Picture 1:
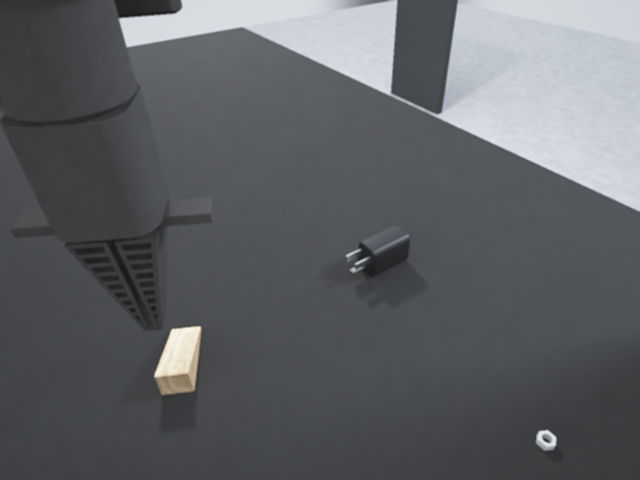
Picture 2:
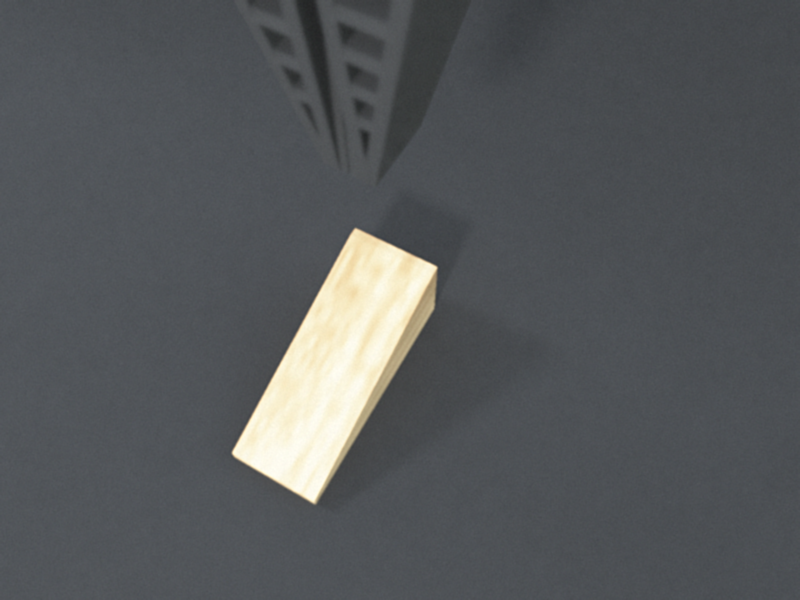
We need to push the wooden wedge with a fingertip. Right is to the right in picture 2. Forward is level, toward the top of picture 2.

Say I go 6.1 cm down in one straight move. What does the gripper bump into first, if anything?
The wooden wedge
